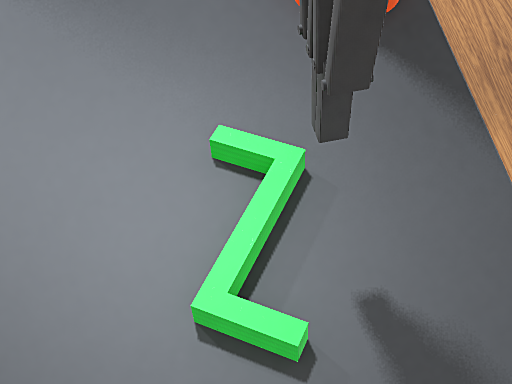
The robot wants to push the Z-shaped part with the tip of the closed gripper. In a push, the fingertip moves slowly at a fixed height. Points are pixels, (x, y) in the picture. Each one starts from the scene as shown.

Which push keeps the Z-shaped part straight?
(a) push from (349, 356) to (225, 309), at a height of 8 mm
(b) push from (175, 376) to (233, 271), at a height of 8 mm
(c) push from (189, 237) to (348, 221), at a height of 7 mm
(b)

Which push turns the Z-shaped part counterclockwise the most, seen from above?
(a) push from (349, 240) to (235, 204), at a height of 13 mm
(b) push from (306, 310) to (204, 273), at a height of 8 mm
(a)

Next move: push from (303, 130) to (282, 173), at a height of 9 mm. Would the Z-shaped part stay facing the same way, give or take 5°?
Yes.

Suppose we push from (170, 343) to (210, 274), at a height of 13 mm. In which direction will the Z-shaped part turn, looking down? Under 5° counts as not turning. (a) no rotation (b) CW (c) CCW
a

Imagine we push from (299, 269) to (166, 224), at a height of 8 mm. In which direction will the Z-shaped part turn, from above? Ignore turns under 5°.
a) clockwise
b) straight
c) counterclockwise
a

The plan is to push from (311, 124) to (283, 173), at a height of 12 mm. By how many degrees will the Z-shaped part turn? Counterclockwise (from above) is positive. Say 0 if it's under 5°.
0
